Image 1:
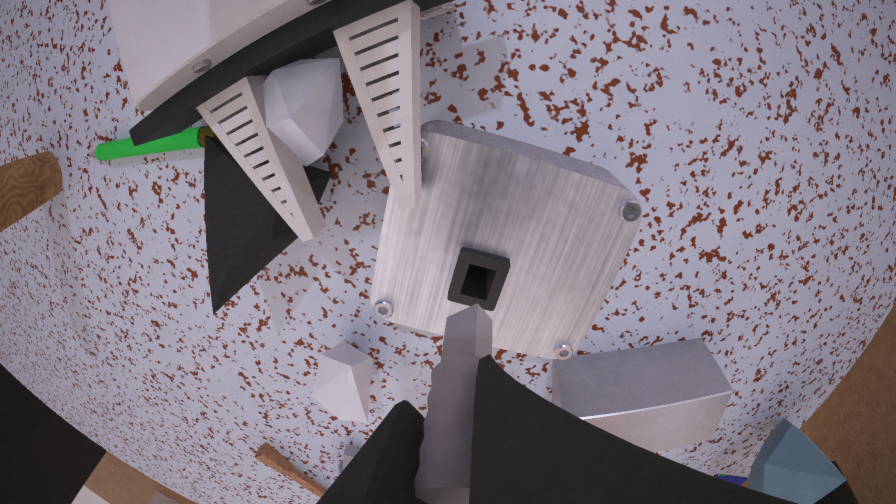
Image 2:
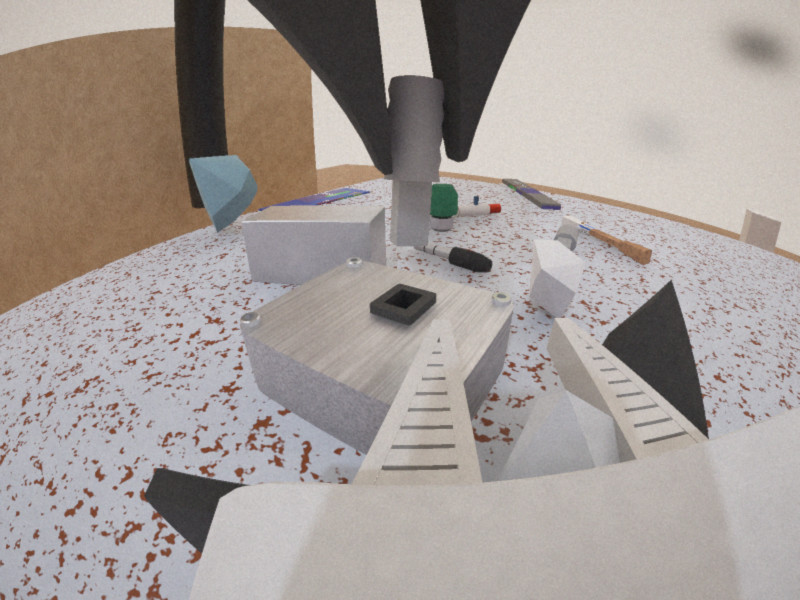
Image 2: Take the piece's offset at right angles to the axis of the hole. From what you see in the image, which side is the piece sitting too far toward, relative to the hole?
The right
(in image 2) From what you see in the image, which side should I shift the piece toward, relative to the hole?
The left
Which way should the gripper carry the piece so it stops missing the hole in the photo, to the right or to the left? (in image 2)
It should carry it to the left.
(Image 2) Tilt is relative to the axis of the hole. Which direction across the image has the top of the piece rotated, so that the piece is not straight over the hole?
Right
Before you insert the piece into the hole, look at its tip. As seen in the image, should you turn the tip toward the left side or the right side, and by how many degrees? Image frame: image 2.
The right side, 3 degrees
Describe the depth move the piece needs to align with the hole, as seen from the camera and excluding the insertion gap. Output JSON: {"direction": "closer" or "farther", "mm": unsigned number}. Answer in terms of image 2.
{"direction": "farther", "mm": 1}
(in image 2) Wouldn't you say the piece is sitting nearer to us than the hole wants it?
Yes
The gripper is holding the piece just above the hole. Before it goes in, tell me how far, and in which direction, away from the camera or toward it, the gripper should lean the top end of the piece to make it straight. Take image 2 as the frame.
8 degrees, toward the camera
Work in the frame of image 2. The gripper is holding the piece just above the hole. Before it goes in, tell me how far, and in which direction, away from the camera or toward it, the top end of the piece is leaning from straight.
8 degrees, away from the camera
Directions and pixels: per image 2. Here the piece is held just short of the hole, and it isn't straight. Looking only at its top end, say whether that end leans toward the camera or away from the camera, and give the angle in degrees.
Away from the camera, 8°
